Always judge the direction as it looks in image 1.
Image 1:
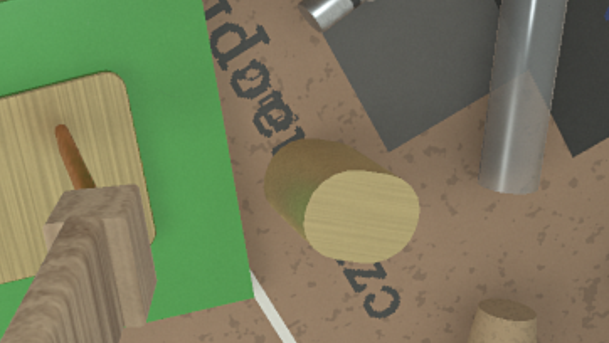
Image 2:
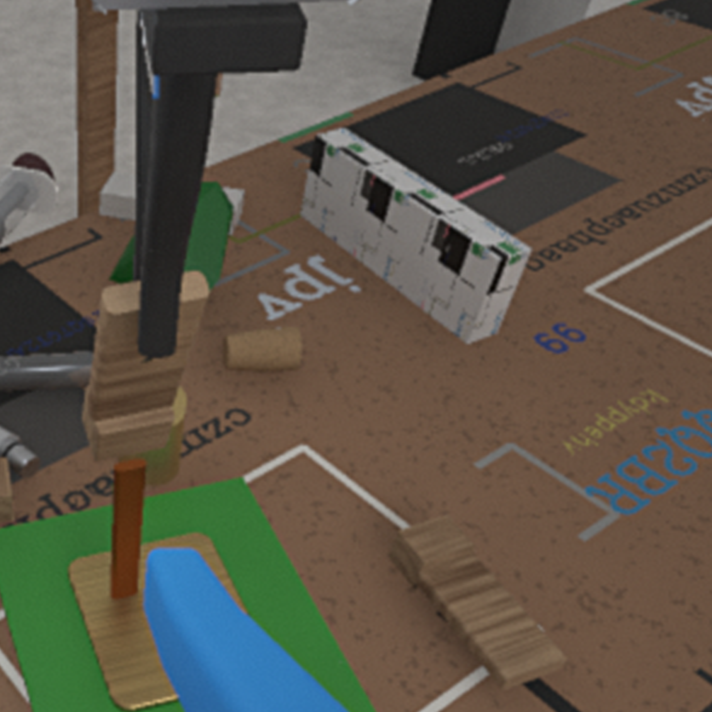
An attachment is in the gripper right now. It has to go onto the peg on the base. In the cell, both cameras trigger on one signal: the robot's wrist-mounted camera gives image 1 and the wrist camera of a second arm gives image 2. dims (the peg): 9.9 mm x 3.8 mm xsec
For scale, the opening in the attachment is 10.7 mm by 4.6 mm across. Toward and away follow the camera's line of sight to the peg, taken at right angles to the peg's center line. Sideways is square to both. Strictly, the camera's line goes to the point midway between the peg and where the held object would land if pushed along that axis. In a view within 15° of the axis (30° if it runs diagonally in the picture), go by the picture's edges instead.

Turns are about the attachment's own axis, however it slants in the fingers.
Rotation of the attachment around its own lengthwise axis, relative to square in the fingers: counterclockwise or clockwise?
Counterclockwise
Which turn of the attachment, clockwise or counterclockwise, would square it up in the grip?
Clockwise
